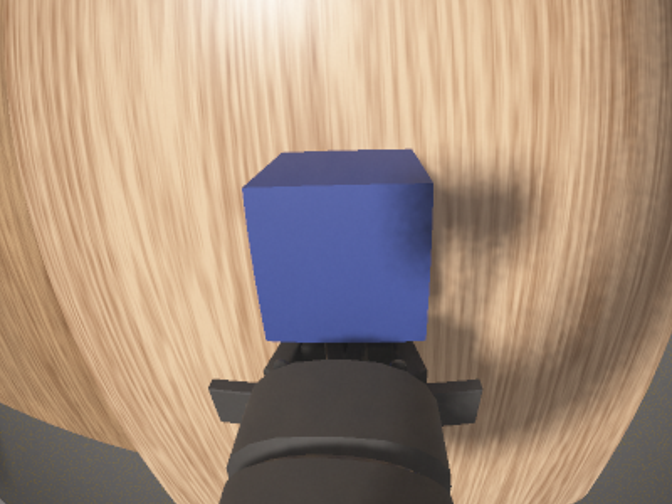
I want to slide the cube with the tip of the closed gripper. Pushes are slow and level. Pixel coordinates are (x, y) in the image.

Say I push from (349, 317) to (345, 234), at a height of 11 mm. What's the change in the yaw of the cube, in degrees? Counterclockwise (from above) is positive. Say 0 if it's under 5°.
0
